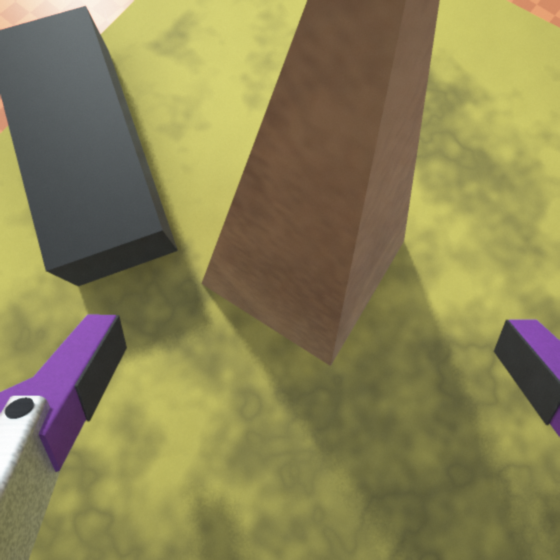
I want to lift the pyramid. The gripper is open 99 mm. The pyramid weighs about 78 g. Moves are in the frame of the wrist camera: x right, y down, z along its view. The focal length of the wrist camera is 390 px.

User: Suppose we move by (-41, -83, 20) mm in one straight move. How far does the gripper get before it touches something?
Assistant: About 47 mm

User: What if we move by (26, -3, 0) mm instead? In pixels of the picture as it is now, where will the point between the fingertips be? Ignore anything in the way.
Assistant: (412, 324)
